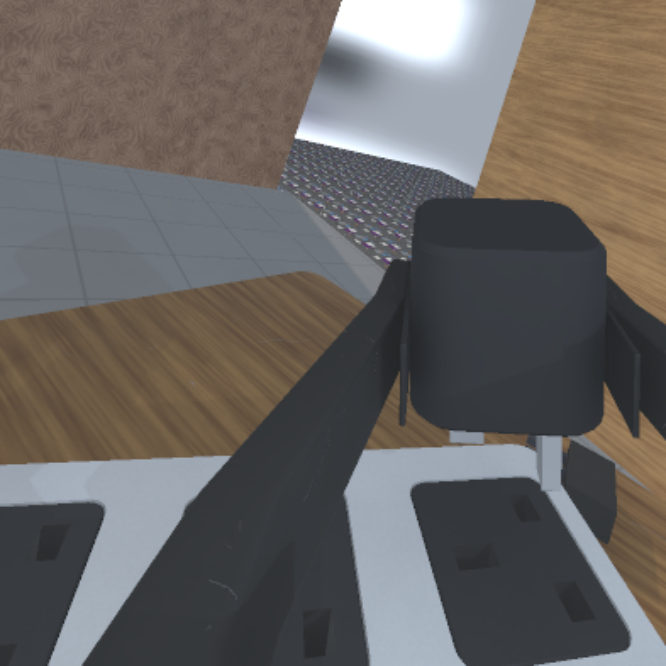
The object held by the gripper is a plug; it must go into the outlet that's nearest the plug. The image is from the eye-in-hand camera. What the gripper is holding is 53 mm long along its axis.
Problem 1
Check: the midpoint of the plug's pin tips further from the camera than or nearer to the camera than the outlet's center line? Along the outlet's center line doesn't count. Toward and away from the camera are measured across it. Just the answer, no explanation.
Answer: Further
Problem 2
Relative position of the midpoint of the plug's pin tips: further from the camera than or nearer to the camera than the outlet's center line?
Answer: Further
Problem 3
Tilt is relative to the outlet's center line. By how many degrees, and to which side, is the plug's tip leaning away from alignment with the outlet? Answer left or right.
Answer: 6 degrees, right
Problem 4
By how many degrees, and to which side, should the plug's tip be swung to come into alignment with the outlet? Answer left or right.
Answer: 6 degrees, left
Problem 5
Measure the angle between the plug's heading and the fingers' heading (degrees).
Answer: 90 deg
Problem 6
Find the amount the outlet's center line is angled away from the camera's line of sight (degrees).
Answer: 50 deg
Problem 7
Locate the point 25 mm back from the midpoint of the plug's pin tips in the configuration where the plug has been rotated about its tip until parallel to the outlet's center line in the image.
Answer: (511, 335)
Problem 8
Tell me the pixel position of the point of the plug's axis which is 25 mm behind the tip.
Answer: (499, 336)
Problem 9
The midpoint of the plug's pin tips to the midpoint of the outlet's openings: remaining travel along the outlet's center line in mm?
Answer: 17.1 mm
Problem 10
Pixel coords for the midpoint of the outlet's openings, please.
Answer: (507, 553)
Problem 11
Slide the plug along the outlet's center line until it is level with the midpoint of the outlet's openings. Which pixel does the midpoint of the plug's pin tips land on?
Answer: (488, 512)
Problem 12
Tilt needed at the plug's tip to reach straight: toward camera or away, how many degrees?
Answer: Toward, 4°
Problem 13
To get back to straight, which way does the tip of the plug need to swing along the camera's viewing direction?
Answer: Toward the camera
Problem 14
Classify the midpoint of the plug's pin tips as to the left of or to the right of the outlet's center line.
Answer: Left
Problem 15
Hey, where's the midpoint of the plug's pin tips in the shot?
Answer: (497, 440)
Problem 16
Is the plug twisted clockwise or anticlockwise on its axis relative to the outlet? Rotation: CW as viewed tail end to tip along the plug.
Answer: Clockwise
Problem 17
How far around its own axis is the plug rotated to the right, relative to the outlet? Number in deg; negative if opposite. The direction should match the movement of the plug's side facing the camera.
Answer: -17
